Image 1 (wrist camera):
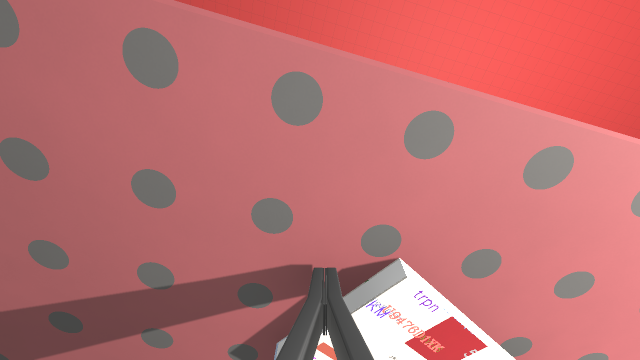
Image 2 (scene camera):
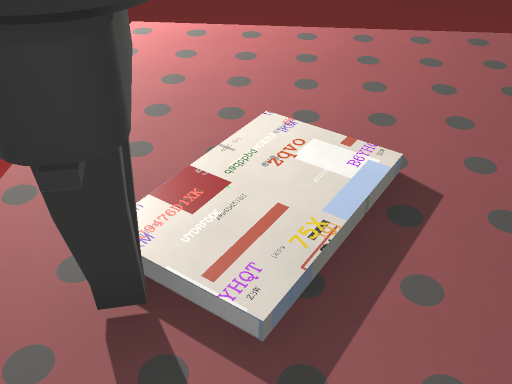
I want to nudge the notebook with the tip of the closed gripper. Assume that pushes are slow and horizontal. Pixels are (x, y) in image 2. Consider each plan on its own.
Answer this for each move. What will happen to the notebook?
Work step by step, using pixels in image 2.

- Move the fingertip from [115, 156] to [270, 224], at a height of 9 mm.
Center of mass: [265, 198]
Looking along the push, its line passes 20 mm right of the center of mass.
Pushing on the right turns it counterclockwise.
Answer: It slides, and turns counterclockwise by about 30° (seen from above).

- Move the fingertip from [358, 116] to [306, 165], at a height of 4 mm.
Center of mass: [265, 198]
Looking along the push, its line passes 1 mm left of the center of mass.
That leaves almost no lever to turn it.
Answer: It slides along with almost no turn.

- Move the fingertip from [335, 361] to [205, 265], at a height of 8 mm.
Center of mass: [265, 198]
Looking along the push, its line passes 59 mm left of the center of mass.
Pushing on the left turns it clockwise.
Answer: It slides, and turns clockwise by about 25° (seen from above).
